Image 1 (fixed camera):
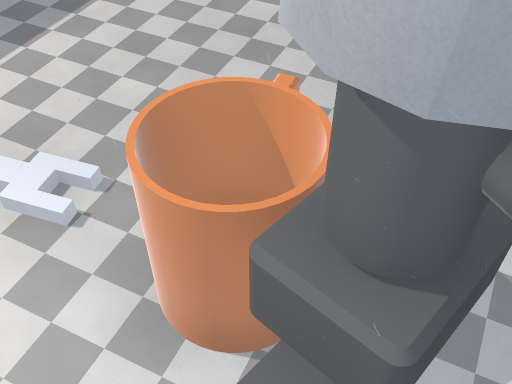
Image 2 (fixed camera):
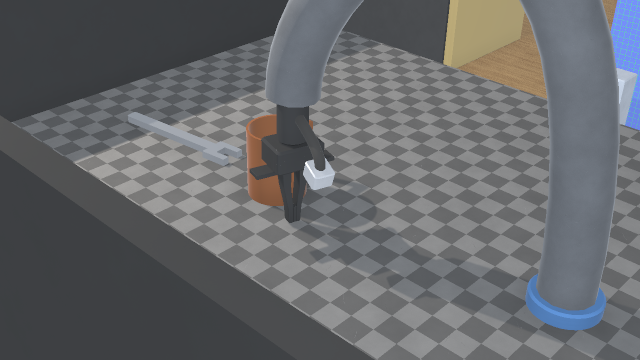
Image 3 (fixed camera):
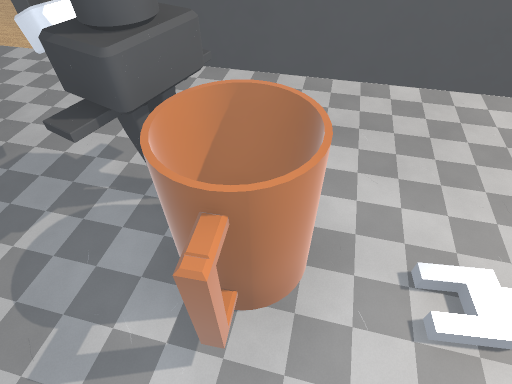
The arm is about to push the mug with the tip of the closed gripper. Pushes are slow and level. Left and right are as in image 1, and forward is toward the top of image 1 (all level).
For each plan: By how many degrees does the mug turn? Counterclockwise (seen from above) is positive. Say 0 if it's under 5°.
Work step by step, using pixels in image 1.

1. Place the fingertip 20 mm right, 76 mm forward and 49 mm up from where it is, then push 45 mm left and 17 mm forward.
Center of mass: (239, 220)
Path: (377, 207) to (283, 182)
Looking along the push, its line passes 23 mm right of the center of mass.
Pushing on the right turns it counterclockwise.
Answer: 18
